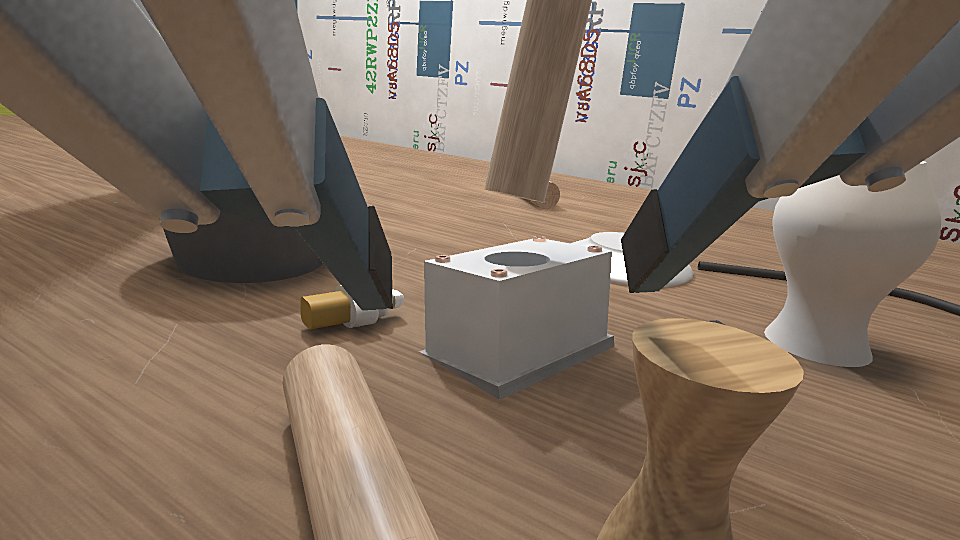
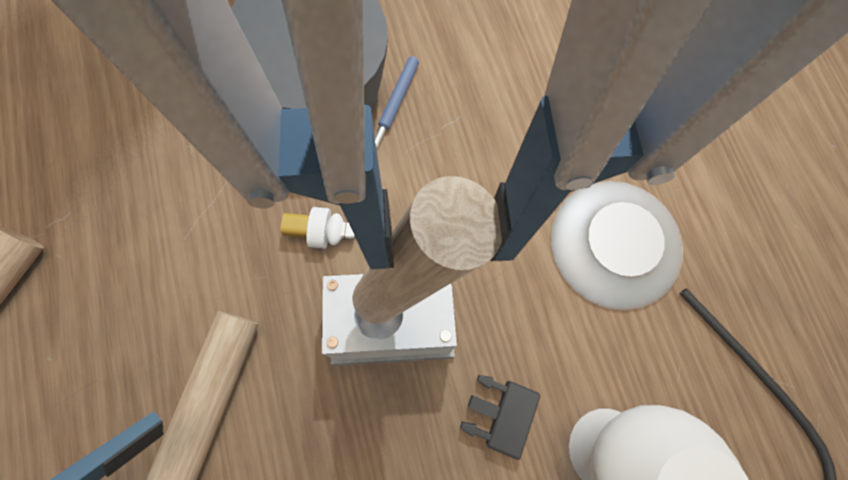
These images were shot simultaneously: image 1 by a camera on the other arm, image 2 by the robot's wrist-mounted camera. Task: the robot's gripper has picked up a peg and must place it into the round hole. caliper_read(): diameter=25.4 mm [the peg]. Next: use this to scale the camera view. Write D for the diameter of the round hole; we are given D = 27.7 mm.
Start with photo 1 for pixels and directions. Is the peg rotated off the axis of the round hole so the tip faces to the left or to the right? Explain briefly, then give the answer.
Tip at (514, 195)
50 mm back along its center line: (542, 74)
If it were straight, that would be at (516, 68)
The difference has a component of 26.1 px to the right
At about 2.52 px/mm, that's 26.1 / 2.52 = 10.4 mm
Its back end leans asin(10.4 / 50) = 12° that way, so its tip points to the left
=> left
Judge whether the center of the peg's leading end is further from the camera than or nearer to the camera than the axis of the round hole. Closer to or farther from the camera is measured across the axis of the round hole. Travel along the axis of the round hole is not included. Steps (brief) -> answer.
Tip at (514, 195), round hole at (517, 258)
Gap along the axis ≈ 25.9 mm
Pushed straight in, it lands at (513, 256)
Its miss has a component of 1.6 px further from the camera
Scale that way ≈ 0.53 px/mm
Offset = 1.6 / 0.53 = 3.0 mm
=> further
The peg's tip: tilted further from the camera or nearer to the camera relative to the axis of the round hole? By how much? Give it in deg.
nearer, 8°
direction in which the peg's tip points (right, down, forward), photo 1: [-0.22, 0.97, 0.12]
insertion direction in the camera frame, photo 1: [0.00, 0.97, 0.25]
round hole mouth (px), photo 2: (378, 314)
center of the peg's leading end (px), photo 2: (377, 298)
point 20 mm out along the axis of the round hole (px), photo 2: (376, 307)
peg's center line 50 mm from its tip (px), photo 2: (398, 278)
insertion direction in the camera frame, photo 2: [-0.01, 0.34, 0.94]
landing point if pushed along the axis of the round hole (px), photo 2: (380, 308)
